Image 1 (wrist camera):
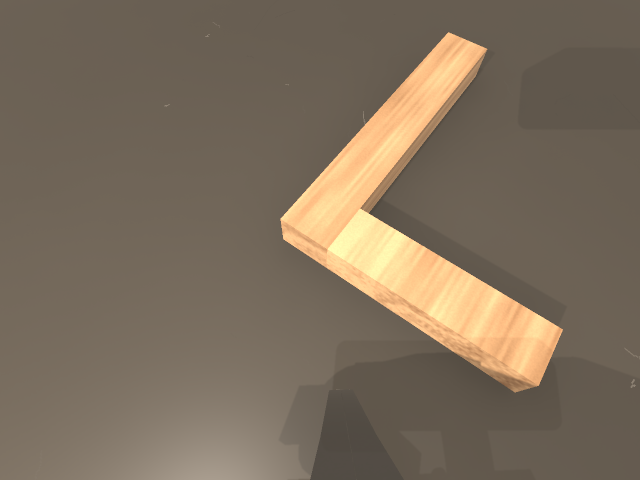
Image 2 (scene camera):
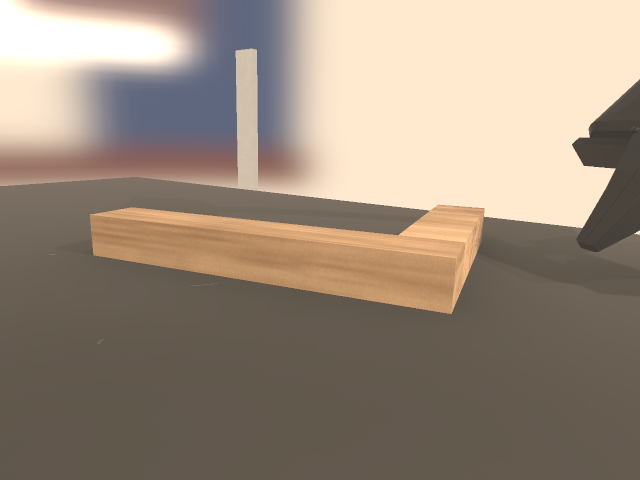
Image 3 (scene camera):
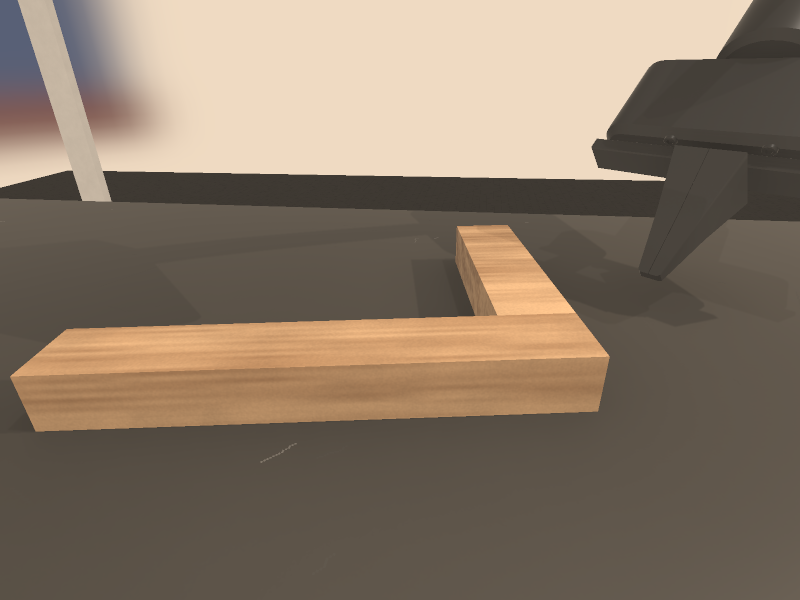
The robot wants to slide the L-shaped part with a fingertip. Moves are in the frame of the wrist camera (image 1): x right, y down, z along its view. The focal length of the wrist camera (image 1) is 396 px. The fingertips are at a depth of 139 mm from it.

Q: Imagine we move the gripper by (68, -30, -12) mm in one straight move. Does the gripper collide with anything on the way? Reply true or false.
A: false
